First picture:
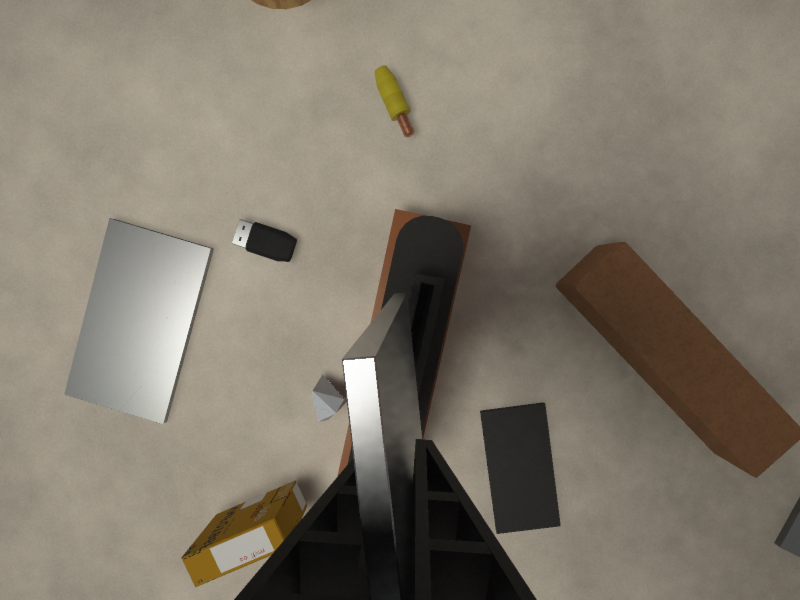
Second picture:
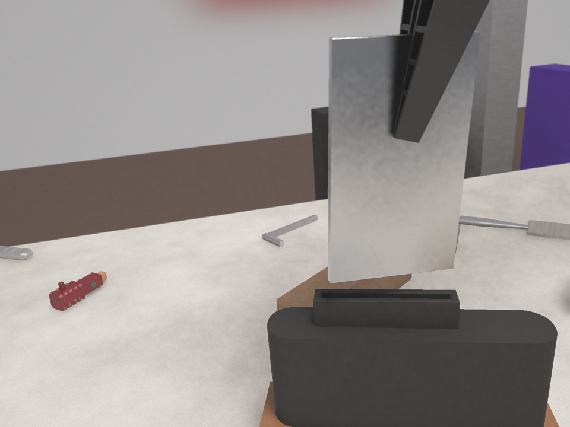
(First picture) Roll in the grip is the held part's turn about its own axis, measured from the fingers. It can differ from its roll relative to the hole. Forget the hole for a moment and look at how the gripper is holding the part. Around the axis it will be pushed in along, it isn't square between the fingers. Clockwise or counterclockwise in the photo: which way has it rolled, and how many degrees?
counterclockwise, 9 degrees

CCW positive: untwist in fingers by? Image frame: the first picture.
-9°

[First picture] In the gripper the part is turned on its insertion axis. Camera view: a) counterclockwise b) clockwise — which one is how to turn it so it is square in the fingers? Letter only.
b

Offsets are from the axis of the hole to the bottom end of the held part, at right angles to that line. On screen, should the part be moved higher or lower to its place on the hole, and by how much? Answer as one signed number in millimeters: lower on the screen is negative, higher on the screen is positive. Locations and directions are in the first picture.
+2.7 mm

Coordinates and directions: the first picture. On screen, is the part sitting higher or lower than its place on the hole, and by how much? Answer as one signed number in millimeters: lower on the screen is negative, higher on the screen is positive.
-2.7 mm

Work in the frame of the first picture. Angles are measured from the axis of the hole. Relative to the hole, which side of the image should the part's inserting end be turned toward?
Left

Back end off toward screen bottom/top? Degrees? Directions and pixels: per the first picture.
Toward screen bottom, 2°

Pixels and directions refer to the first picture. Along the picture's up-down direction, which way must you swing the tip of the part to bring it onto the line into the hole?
Downward

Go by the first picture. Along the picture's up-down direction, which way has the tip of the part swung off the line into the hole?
Upward

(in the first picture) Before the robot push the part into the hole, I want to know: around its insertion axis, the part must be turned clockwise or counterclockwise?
Clockwise

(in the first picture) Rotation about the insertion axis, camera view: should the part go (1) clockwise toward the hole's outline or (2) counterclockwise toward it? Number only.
1
